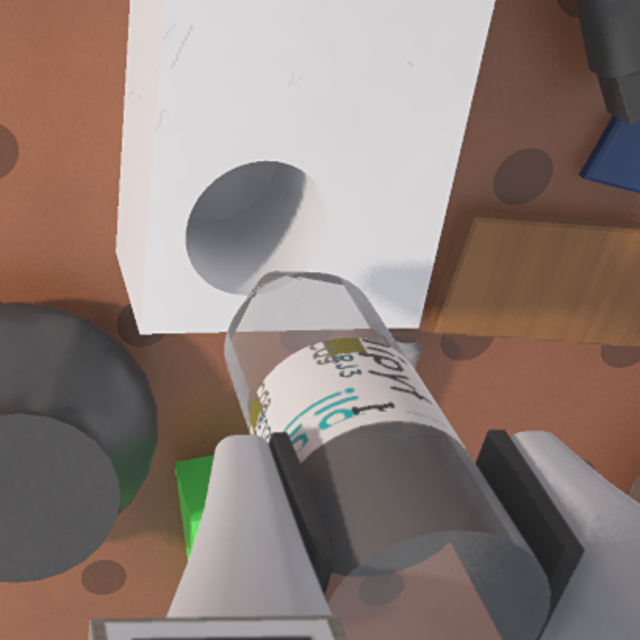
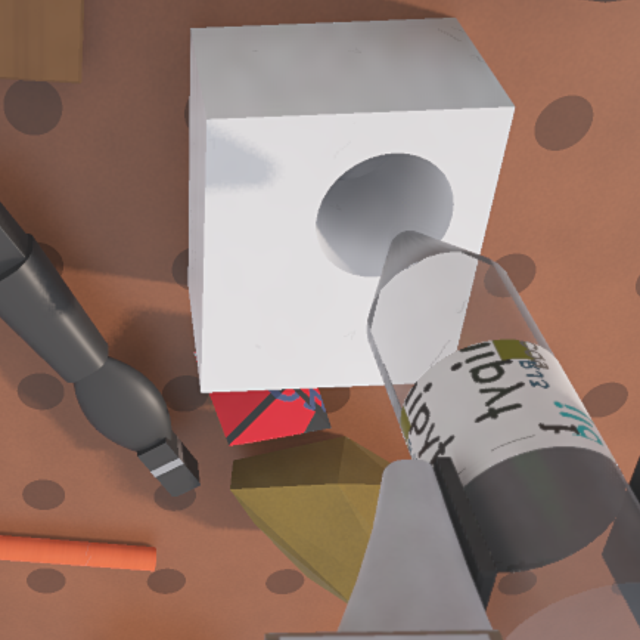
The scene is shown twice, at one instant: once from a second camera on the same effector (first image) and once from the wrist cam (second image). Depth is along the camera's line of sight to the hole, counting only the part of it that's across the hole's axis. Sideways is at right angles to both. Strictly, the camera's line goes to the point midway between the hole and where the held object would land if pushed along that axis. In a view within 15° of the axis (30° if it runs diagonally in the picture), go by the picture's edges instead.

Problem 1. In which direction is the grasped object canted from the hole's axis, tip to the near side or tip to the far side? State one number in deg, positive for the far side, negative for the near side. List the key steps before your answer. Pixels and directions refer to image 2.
Tip at (406, 245)
50 mm back along its center line: (512, 470)
If it were straight, that would be at (497, 469)
The difference has a component of 5.8 px to the far side
At about 5.68 px/mm, that's 5.8 / 5.68 = 1.0 mm
Its rear end leans asin(1.0 / 50) = 1° that way, so its tip points to the near side
Answer: -1

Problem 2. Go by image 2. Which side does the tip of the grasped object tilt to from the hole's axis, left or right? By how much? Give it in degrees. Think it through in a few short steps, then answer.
Tip at (406, 245)
50 mm back along its center line: (512, 470)
If it were straight, that would be at (497, 469)
The difference has a component of 13.2 px right
At about 8.89 px/mm, that's 13.2 / 8.89 = 1.5 mm
Its rear end leans asin(1.5 / 50) = 2° that way, so its tip points left
Answer: Left, 2°

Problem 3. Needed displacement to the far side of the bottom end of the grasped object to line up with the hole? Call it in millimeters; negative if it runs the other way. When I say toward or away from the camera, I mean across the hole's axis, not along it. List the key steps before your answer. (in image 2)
Image 2: tip at (406, 245), hole at (384, 218)
Image 1: tip at (273, 286), hole at (256, 230)
Let g be the gap along the axis, d the offset away from image 2's camera, and s the offset to the right in image 2
s ≈ 1.6 mm
In image 2 it looks 5.1 mm out along the axis: 0.54 g + 0.84 d - 0.01 s = 5.1
In image 1 it looks 8.7 mm out along the axis: 0.43 g - 0.89 d - 0.12 s = 8.7
Solving: g = 14.3 mm, d = -3.1 mm
Answer: +3.1

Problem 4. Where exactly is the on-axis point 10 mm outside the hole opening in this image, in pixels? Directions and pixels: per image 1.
(270, 254)

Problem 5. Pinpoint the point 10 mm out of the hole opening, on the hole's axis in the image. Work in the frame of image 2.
(397, 250)

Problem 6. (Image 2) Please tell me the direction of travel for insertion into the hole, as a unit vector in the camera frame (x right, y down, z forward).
[-0.03, -0.71, 0.70]

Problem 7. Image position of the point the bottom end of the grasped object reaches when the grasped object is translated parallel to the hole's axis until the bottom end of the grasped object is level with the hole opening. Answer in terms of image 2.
(387, 198)

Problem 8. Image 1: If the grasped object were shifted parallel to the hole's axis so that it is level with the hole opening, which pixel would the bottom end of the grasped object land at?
(253, 250)

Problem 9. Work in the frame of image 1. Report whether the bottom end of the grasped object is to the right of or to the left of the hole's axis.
Left

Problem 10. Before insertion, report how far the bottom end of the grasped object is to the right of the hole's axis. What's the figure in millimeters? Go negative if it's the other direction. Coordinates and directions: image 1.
-1.9
